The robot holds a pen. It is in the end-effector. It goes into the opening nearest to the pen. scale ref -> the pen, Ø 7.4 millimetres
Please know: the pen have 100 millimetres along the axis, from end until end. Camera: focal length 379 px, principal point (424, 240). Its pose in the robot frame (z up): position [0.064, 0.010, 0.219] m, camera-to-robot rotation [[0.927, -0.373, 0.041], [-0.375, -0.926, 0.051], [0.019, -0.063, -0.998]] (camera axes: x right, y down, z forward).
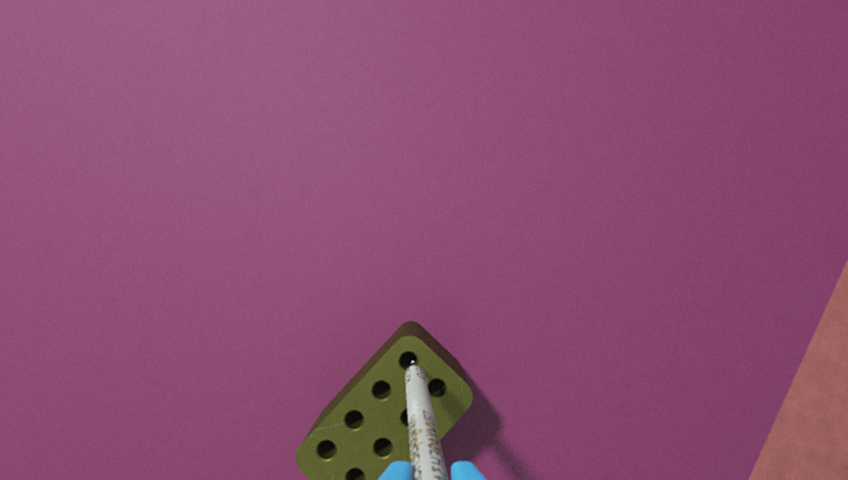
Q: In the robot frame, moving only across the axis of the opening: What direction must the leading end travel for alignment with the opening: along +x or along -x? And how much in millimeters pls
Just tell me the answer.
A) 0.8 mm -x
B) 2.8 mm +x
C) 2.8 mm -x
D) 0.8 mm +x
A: C

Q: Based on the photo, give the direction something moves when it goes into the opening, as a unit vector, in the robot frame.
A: [0.00, 0.00, -1.00]

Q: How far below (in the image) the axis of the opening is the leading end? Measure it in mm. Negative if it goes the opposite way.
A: -2.5

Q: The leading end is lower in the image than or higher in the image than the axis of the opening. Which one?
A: Higher

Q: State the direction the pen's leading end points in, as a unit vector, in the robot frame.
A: [-0.03, 0.06, -1.00]

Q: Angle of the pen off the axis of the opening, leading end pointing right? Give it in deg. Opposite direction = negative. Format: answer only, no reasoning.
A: -3

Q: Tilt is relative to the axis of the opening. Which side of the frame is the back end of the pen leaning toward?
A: Right

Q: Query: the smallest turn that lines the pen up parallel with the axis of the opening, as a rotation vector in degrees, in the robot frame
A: [-3, -2, 0]

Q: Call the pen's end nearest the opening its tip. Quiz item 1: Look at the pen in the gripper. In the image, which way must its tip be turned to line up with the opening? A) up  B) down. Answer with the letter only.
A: B
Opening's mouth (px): (408, 361)
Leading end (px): (412, 361)
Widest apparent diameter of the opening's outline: 18 px
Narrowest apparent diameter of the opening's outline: 18 px
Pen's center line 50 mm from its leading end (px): (420, 412)
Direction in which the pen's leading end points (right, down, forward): [-0.07, 0.02, 1.00]
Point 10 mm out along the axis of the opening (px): (408, 367)

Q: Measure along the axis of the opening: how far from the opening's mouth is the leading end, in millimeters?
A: Can't tell exactly when looking along the axis: about 0 to 14 mm. A look from the side would settle it.
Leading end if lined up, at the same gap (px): (408, 367)
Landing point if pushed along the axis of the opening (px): (413, 355)
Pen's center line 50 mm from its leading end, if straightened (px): (411, 405)
